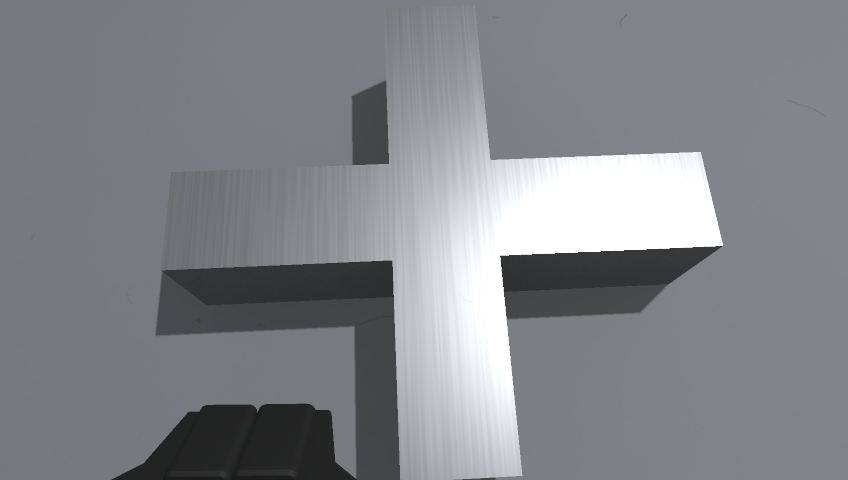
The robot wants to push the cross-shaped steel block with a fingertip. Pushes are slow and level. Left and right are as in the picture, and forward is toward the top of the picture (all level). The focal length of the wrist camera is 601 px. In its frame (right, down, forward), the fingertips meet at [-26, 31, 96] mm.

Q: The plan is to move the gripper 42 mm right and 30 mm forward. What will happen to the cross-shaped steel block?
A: It slides, and turns counterclockwise by about 40° (seen from above).
